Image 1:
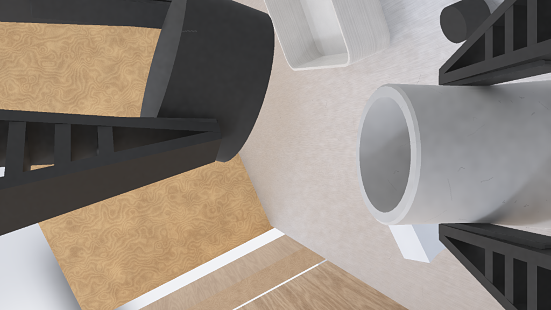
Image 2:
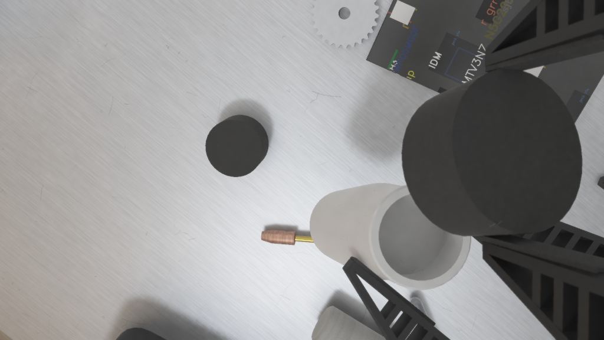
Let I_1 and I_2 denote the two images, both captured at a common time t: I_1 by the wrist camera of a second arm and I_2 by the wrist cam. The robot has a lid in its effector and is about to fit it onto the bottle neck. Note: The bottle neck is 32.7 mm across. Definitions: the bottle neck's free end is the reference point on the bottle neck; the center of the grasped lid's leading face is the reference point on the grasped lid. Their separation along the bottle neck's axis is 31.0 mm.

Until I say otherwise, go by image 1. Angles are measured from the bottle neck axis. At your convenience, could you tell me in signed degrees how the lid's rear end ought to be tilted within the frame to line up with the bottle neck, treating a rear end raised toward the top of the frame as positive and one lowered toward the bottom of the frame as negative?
-14°
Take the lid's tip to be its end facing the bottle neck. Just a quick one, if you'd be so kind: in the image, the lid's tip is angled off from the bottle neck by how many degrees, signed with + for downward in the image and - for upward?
+14°
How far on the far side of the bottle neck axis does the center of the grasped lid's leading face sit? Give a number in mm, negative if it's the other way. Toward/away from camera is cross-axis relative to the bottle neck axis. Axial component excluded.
13.0
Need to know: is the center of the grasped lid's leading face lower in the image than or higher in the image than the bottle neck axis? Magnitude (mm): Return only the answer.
higher, 15.0 mm
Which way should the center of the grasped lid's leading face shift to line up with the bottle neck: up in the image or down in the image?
down
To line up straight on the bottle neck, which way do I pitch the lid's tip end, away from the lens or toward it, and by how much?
Toward the lens, 9°
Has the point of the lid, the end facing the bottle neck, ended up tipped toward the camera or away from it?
Away from it
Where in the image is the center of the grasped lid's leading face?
(241, 88)
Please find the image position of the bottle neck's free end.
(382, 154)
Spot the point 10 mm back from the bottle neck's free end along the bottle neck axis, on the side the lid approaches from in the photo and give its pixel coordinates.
(341, 154)
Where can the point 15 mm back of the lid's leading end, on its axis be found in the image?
(180, 69)
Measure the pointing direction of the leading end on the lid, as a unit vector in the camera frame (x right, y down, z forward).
[0.89, 0.23, 0.39]
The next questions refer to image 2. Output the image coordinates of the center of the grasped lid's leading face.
(463, 163)
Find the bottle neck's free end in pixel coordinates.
(421, 236)
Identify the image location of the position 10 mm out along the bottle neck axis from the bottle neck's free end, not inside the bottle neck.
(432, 238)
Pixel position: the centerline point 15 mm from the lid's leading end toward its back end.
(505, 153)
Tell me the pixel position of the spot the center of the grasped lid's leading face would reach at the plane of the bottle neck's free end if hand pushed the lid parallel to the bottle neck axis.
(422, 171)
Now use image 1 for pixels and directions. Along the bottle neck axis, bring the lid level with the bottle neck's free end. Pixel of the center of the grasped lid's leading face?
(361, 92)
